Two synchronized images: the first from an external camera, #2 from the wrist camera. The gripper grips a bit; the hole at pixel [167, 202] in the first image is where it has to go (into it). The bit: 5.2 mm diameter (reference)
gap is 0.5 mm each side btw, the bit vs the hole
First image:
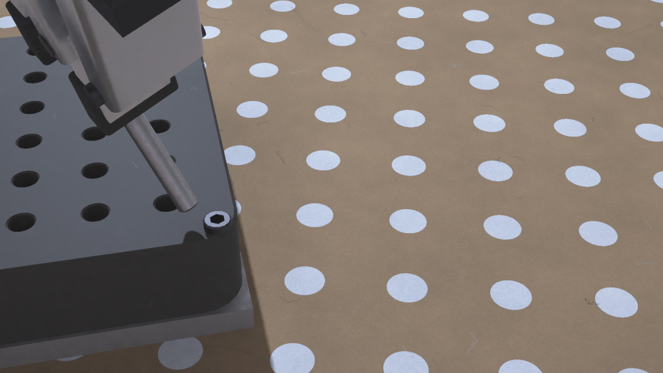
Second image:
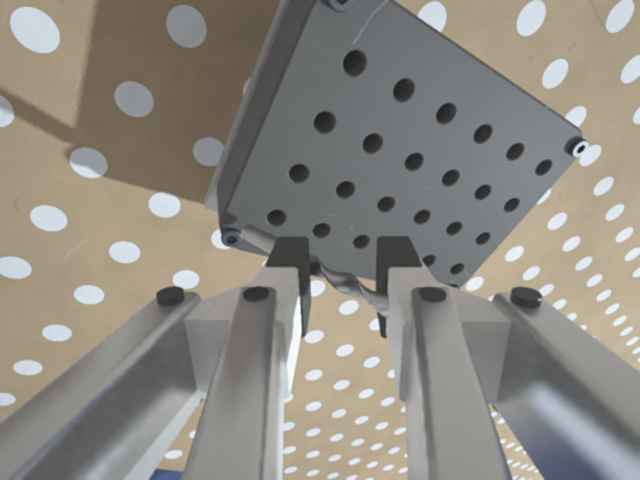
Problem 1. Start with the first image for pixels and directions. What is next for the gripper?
Swing the bit's tail end 24 deg to the right and 19 deg nearer to the camera, pivoting on its leading end. Shift the bit 5 mm to the left and 8 mm further from the camera. Then push it straight in.
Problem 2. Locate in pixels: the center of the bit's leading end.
[189, 207]
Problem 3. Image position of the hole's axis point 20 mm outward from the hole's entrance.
[158, 136]
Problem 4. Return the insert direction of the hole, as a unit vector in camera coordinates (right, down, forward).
[-0.01, 0.79, 0.62]
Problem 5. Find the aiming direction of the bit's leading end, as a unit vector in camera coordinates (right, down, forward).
[0.45, 0.81, 0.37]
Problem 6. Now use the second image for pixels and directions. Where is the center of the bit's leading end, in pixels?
[247, 231]
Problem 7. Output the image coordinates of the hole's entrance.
[276, 218]
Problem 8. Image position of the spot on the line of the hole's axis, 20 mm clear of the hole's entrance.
[286, 256]
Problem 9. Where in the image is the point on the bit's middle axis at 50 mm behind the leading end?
[363, 291]
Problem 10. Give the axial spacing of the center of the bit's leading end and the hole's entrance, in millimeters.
4 mm
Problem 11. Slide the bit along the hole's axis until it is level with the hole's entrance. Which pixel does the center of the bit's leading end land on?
[246, 223]
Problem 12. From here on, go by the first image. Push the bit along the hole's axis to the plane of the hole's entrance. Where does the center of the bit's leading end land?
[191, 221]
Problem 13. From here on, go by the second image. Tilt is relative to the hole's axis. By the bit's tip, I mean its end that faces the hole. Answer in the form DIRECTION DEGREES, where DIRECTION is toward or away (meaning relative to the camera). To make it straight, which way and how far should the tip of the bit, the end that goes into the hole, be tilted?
toward 11
